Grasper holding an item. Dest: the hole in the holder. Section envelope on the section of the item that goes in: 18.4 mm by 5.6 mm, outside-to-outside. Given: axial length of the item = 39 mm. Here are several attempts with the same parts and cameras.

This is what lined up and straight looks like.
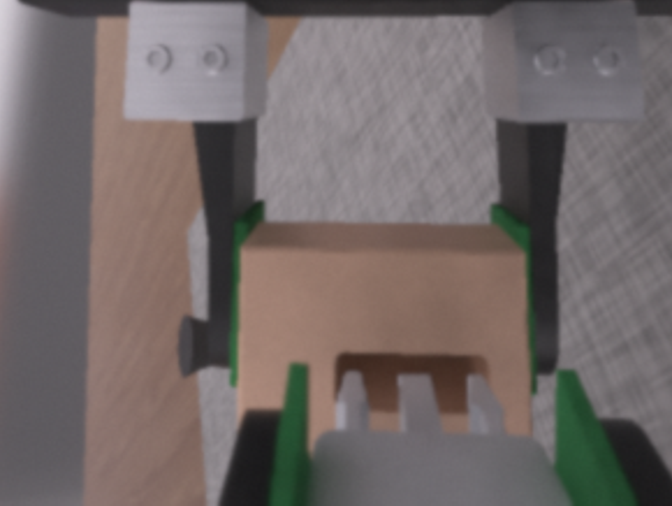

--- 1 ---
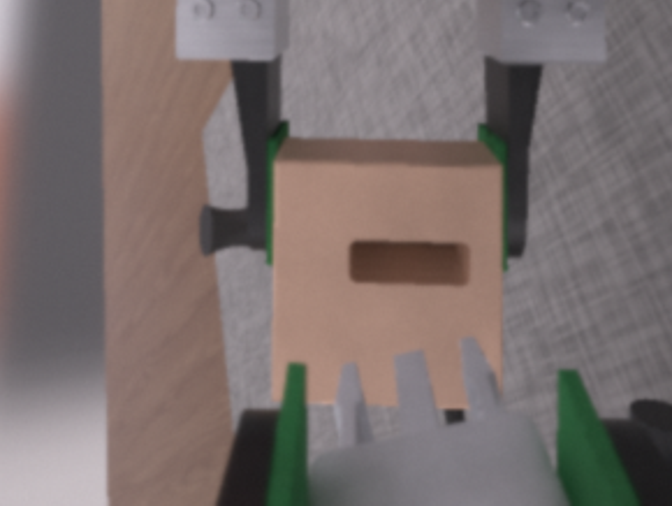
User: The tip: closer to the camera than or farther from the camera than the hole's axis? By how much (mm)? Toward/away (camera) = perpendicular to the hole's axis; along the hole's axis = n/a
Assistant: 1.9 mm farther

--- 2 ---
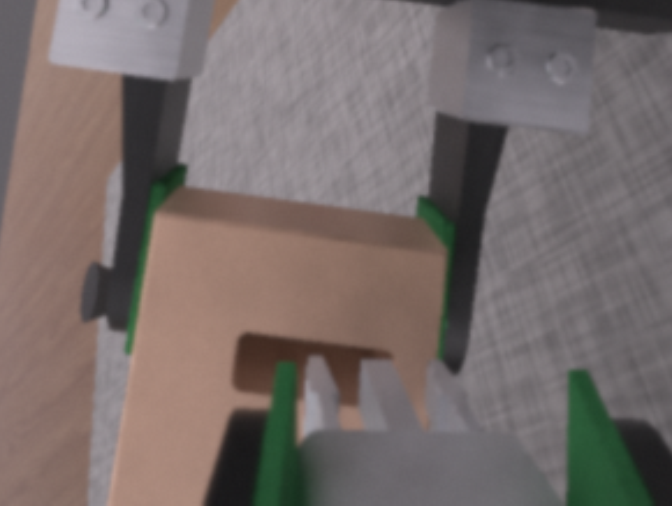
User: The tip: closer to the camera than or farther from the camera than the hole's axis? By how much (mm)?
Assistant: 2.0 mm farther
